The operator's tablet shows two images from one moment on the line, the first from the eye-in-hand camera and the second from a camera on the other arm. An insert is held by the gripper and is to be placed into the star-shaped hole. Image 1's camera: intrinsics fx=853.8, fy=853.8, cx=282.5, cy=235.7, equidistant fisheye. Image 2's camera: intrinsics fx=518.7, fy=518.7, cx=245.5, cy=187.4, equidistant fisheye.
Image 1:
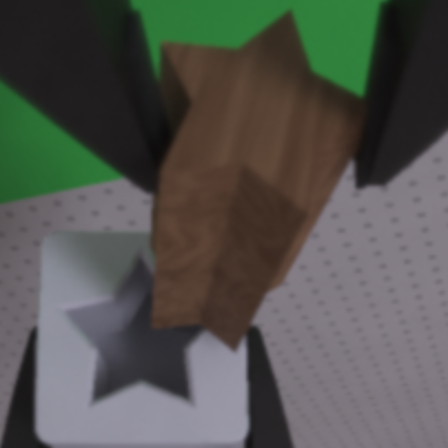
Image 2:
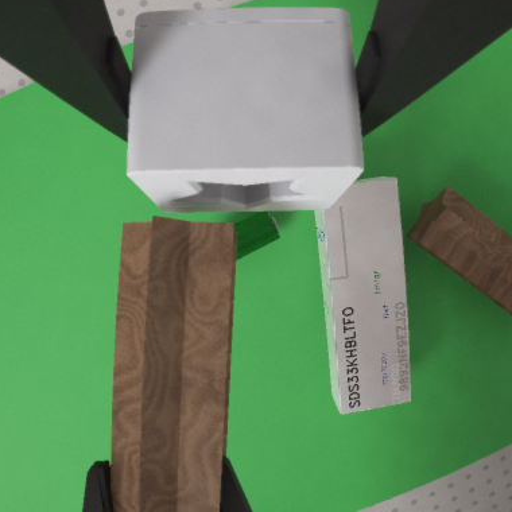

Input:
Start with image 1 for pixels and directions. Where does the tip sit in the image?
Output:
(209, 286)

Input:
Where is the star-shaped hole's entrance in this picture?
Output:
(140, 334)

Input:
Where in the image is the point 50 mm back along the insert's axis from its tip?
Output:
(234, 198)

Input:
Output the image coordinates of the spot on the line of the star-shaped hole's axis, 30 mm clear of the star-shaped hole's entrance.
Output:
(128, 296)

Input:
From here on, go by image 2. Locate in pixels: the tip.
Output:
(184, 225)

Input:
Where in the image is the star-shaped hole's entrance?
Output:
(245, 195)

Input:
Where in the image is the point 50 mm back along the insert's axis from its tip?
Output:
(173, 427)

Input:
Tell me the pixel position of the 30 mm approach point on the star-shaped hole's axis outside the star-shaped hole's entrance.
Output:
(248, 327)

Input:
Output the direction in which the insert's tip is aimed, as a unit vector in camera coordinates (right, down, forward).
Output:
[0.05, -0.98, 0.21]

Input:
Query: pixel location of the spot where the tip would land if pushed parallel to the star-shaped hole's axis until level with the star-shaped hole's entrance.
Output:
(184, 203)

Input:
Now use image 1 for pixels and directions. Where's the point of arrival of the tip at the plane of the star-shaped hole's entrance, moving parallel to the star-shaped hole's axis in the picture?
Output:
(209, 293)

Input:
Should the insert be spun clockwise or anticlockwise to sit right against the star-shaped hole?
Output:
anticlockwise

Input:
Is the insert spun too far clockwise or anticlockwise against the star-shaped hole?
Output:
clockwise

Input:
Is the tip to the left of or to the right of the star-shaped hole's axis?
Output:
Right

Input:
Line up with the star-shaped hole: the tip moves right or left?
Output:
Left

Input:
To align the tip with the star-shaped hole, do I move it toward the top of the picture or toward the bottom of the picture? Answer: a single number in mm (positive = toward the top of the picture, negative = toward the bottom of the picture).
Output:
-9.7

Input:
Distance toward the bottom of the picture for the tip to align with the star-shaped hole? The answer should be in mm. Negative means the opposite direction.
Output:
+9.7

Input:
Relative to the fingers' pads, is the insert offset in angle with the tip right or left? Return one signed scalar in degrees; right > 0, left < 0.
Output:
-9

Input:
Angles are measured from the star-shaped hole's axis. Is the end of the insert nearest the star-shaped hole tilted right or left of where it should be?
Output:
left

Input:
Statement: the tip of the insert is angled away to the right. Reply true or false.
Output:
false

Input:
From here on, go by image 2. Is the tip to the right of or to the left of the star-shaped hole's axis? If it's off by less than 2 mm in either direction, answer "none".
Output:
Left

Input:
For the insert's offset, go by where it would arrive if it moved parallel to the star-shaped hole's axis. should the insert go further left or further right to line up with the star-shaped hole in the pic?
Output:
further right
